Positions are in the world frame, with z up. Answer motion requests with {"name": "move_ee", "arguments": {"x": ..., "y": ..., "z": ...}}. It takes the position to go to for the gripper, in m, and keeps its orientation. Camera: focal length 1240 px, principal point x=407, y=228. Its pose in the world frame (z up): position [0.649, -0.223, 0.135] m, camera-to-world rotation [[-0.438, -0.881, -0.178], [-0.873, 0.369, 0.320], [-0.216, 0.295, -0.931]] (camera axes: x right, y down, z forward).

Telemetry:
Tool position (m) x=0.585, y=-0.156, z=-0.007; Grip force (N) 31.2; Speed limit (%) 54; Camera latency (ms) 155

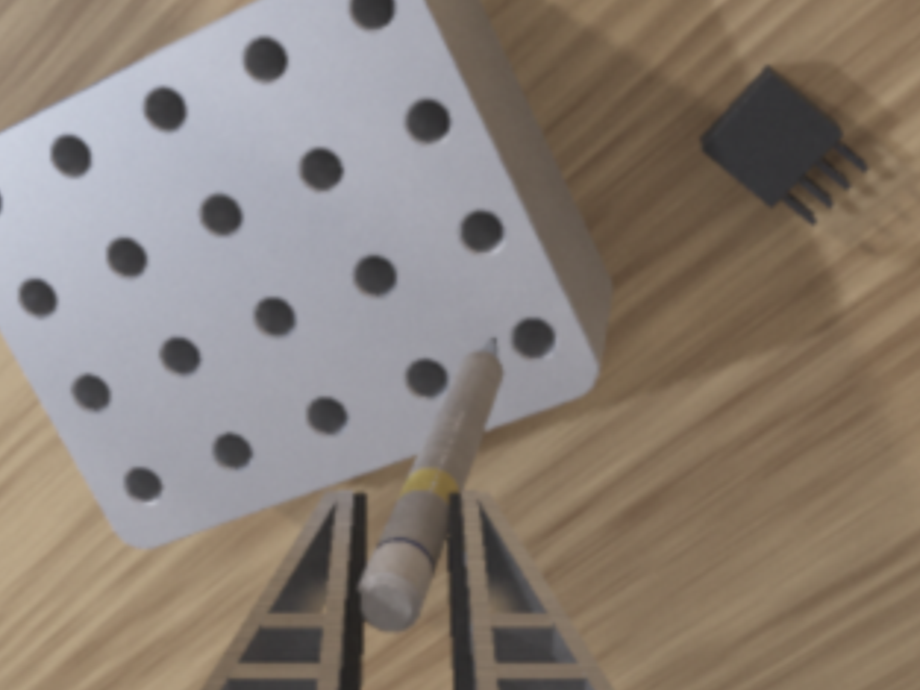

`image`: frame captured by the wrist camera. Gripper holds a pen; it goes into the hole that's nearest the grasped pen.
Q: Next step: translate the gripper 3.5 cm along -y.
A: {"name": "move_ee", "arguments": {"x": 0.585, "y": -0.191, "z": -0.007}}

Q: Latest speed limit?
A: 54%

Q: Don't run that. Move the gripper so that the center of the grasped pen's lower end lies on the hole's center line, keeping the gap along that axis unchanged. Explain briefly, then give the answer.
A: Now at x=0.585, y=-0.156, z=-0.007
Move by x=-0.008, y=-0.003, z=0.000
x: 0.585 - 0.008 = 0.577
y: -0.156 - 0.003 = -0.159
z: -0.007 + 0.000 = -0.007
=> {"name": "move_ee", "arguments": {"x": 0.577, "y": -0.159, "z": -0.007}}
